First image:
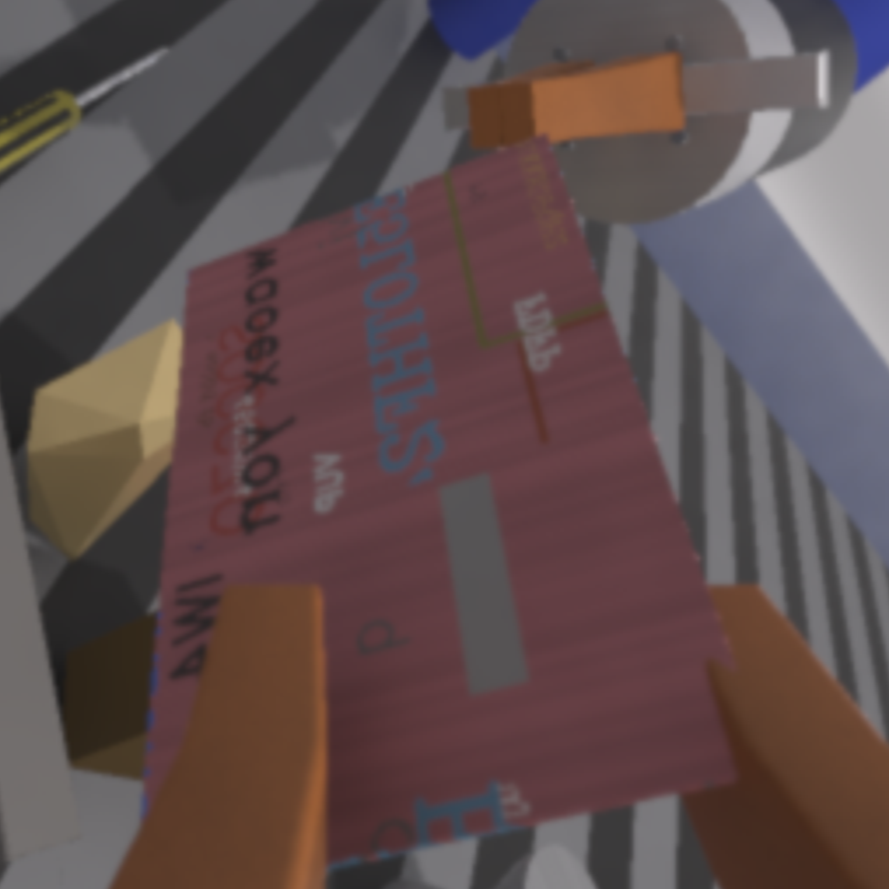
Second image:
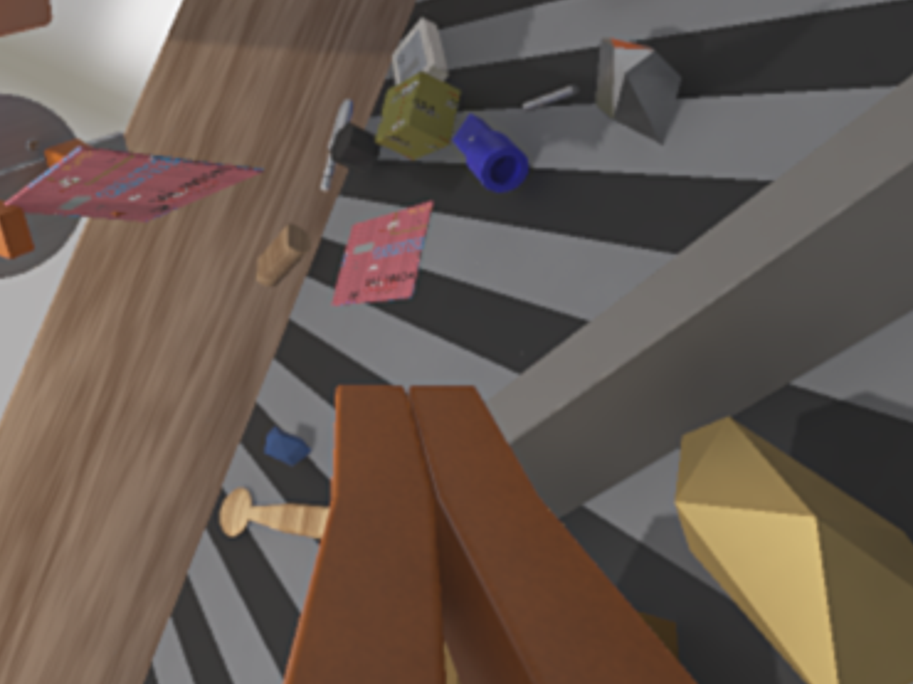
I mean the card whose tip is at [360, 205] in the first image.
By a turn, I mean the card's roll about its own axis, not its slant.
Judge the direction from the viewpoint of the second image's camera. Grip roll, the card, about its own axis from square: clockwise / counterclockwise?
Clockwise
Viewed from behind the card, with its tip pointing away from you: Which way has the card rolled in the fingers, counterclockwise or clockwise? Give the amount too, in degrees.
Counterclockwise, 25 deg
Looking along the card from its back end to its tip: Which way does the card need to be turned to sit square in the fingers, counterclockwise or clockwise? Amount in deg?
Clockwise, 25 deg
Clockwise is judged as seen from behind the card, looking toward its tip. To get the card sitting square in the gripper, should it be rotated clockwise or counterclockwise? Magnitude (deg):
Clockwise, 25 deg
